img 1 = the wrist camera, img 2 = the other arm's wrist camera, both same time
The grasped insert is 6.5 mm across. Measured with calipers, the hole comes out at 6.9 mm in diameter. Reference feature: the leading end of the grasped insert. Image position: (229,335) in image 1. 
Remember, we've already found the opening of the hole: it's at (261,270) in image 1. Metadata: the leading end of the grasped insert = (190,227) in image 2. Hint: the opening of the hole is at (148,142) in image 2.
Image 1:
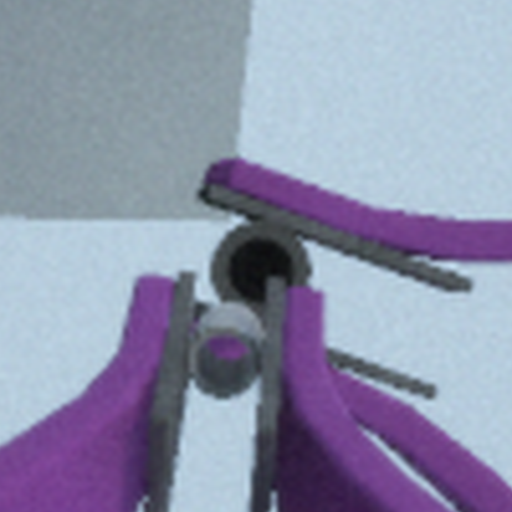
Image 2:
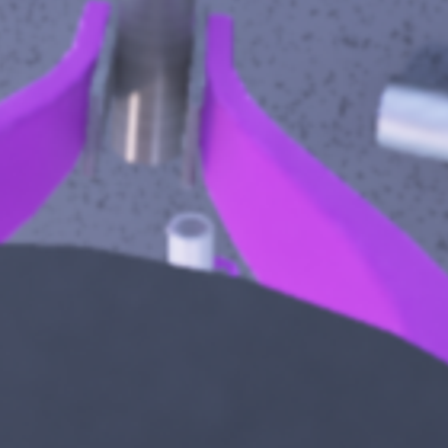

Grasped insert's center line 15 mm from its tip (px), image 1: (225,353)
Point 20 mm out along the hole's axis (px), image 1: (267,270)
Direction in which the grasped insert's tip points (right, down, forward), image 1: [0.04, 0.06, 1.00]
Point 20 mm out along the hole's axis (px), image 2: (140,258)
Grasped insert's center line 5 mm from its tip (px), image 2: (191,255)
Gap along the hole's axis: 14.5 mm
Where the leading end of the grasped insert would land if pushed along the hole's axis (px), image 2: (197,142)
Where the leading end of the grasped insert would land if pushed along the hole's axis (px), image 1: (227,331)
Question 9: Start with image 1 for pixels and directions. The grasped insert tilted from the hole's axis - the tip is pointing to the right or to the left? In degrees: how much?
2 degrees right
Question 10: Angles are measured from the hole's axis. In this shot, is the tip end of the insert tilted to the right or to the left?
It's tilted to the right.
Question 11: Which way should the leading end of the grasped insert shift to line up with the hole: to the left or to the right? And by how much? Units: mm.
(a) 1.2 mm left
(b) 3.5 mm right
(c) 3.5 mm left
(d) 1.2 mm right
b
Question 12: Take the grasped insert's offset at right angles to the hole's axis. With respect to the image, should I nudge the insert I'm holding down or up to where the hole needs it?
up
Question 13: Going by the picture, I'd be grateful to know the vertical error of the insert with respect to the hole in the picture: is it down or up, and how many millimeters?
Down, 6.2 mm
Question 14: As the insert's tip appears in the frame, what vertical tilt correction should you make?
Tip tilted down
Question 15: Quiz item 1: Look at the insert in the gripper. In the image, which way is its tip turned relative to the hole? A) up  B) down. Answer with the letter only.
A
